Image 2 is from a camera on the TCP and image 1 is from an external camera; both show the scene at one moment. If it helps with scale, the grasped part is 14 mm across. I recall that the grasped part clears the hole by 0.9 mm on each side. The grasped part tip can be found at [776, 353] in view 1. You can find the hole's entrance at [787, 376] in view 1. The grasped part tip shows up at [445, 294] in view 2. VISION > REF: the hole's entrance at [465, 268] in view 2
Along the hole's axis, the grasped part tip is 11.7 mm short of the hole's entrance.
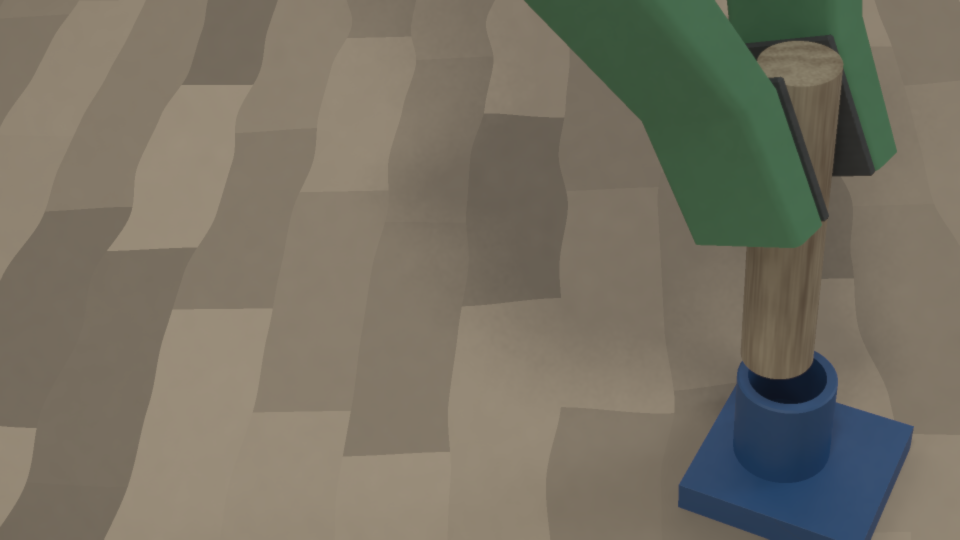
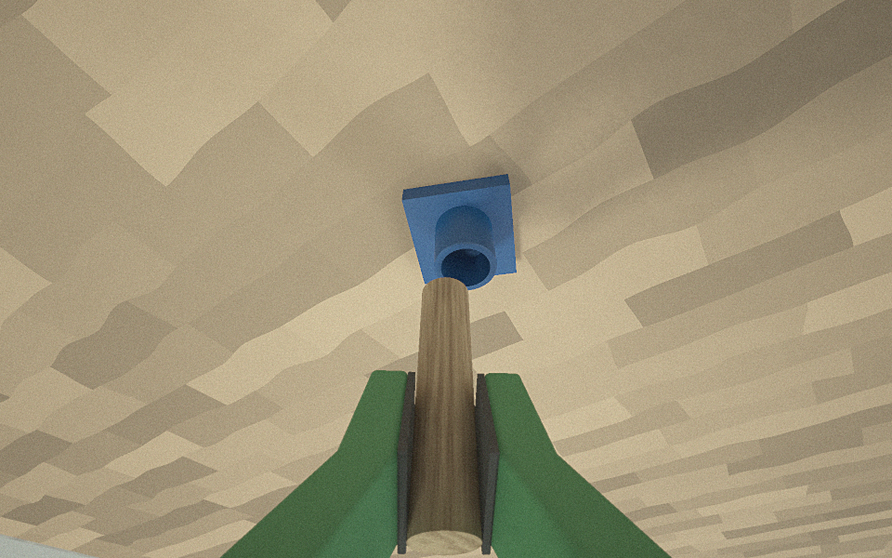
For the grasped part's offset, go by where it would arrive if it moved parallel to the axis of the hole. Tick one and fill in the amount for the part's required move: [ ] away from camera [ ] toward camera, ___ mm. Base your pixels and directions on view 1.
Away from camera, 6.0 mm
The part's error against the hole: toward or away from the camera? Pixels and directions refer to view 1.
Toward
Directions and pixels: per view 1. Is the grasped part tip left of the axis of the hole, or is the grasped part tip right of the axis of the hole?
Left
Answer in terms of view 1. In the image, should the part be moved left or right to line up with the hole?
Right
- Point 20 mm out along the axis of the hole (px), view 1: [793, 303]
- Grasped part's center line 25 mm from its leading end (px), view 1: [784, 255]
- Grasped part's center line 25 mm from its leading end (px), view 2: [445, 361]
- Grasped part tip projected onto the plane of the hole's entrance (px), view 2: [445, 269]
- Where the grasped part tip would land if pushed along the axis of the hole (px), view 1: [773, 396]
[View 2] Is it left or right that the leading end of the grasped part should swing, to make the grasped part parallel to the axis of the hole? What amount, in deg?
0°
